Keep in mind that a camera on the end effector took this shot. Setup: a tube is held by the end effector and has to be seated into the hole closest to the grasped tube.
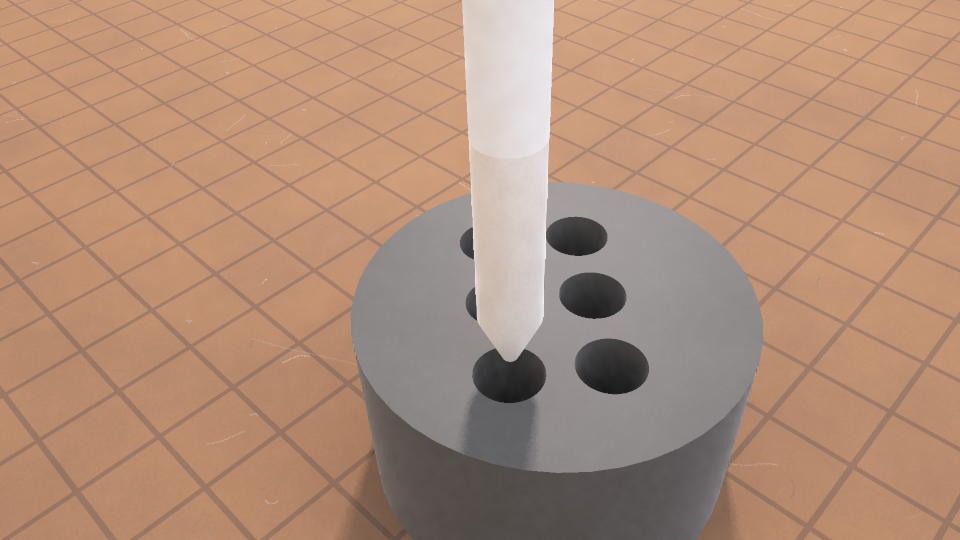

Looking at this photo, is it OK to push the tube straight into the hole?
Not yet. Shift the tube 4.8 mm toward the camera. Then slide it straight in.
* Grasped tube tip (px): [510, 355]
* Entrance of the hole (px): [509, 373]
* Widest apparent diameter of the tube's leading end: 16 px
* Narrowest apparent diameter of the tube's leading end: 12 px
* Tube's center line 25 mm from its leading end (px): [509, 266]
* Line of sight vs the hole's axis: 41 degrees
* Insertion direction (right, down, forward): [0.03, 0.75, 0.67]
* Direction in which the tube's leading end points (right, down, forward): [0.03, 0.75, 0.66]
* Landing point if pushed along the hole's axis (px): [510, 356]
